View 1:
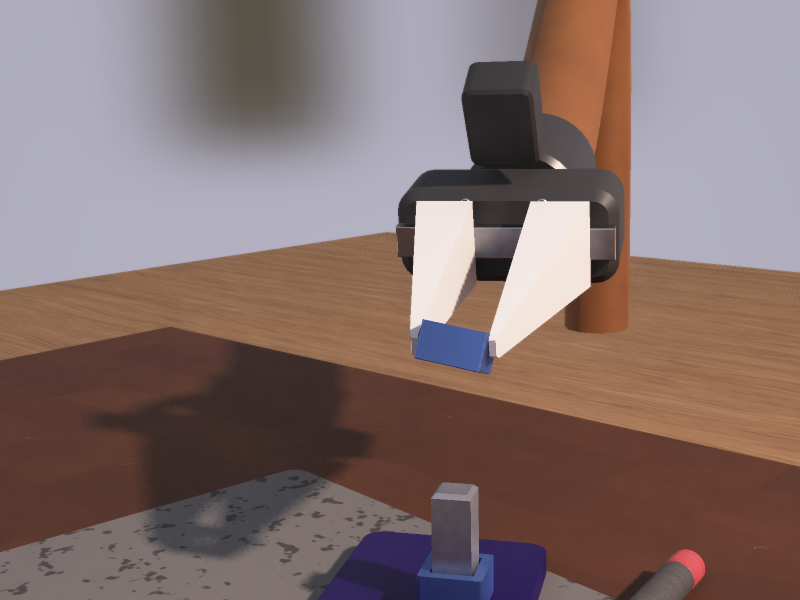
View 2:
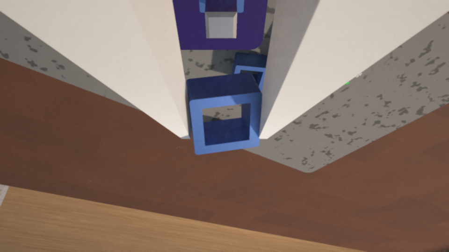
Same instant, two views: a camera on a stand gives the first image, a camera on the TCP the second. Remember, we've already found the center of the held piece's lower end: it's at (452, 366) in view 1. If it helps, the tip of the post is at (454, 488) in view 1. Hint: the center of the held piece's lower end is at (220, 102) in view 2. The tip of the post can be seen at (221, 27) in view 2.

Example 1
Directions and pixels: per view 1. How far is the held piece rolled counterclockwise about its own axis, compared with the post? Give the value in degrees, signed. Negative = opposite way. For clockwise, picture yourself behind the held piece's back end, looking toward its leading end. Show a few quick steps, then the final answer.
Across its leading end, its midline runs from (420, 359) to (485, 373)
Matched to the post, that would run from (420, 359) to (485, 373)
So it's rolled about 0°
So: 0
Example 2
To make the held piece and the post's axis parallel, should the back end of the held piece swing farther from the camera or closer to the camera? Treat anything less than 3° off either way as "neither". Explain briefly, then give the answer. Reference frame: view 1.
Leading end at (452, 366)
10 mm back along its center line: (458, 339)
If it were straight, that would be at (452, 339)
The difference has a component of 1.4 px farther from the camera
At about 0.61 px/mm, that's 1.4 / 0.61 = 2.3 mm
Its back end leans asin(2.3 / 10) = 13° that way, so its leading end points closer to the camera
So: closer
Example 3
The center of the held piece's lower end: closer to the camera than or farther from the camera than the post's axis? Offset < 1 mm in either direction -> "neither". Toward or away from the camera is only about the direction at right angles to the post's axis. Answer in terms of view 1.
neither
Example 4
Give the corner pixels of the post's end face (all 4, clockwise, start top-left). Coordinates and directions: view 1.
(443, 482), (473, 484), (466, 495), (436, 492)
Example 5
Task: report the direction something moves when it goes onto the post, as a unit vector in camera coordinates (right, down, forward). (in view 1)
[0.02, 0.98, 0.19]
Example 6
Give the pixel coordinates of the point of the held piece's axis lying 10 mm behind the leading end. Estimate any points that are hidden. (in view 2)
(224, 118)
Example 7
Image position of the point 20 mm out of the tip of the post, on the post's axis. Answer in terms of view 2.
(220, 56)
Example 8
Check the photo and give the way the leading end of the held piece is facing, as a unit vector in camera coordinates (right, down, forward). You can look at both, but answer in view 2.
[-0.17, -0.61, 0.77]
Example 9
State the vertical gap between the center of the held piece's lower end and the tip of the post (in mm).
46.4 mm
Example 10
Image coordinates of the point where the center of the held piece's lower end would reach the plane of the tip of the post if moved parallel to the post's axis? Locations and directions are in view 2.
(221, 28)
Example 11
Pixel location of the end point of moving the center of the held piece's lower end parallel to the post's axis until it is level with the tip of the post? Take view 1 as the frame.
(454, 488)
